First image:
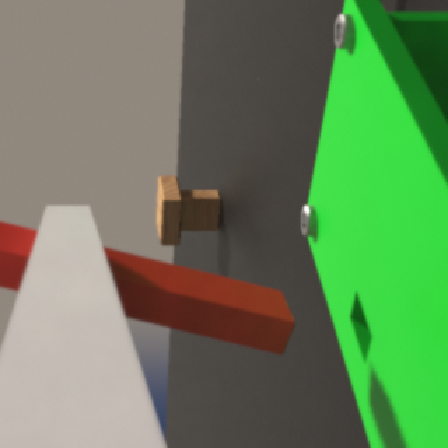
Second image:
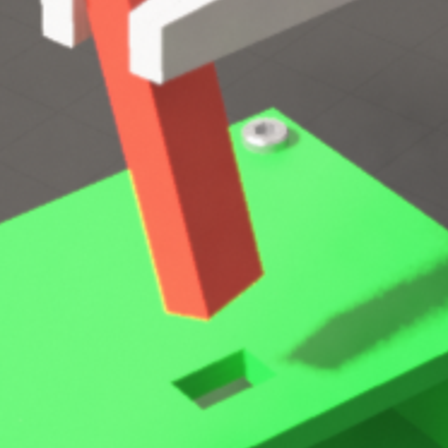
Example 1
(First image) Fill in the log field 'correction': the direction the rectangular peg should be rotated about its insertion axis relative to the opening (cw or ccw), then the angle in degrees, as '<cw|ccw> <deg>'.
cw 16
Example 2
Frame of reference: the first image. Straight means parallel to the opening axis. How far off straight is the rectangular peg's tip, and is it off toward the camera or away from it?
8°, away from the camera
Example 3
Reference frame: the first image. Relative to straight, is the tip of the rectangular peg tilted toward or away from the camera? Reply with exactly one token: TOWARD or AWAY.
AWAY
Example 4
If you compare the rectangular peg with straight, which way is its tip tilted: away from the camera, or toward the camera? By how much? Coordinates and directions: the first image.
Away from the camera, 8 degrees
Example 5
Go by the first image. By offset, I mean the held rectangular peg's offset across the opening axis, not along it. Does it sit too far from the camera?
Yes.
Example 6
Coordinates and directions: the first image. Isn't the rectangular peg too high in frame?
Yes
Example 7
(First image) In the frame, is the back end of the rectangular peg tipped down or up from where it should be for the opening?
up
